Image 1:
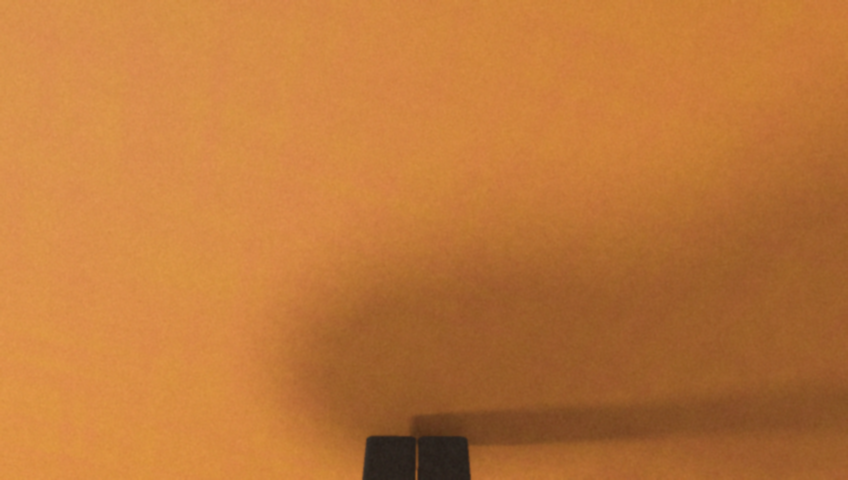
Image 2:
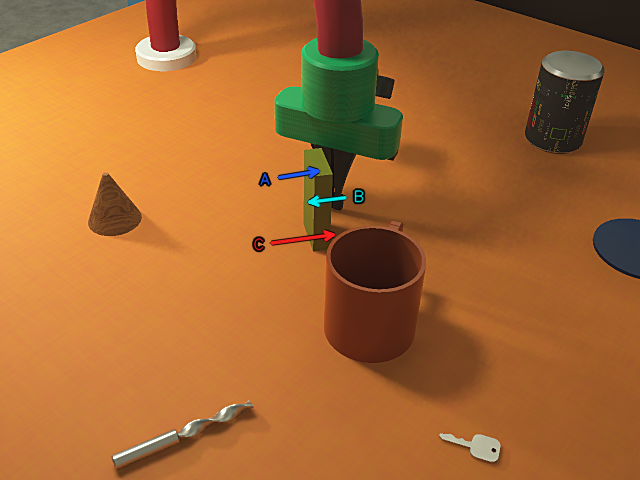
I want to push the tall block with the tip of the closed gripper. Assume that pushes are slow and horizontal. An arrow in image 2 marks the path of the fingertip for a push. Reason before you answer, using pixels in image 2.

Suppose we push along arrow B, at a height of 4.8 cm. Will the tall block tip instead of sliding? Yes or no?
Center of mass: (317, 200)
Path: (344, 197) to (309, 202)
The push is 4.8 cm up, and the edge of the base is 0.9 cm past the center of mass.
Tipping takes table friction over about 0.2, and most tables have more.
Answer: Yes
